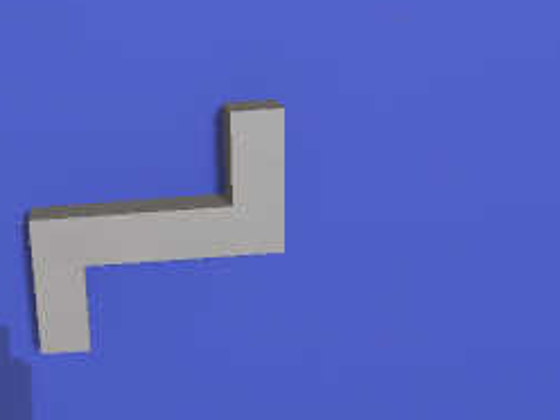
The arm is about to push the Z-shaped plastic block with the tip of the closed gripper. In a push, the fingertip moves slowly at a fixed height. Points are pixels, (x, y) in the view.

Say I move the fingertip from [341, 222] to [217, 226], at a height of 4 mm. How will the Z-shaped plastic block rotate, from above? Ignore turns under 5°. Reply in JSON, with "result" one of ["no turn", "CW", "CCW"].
{"result": "no turn"}
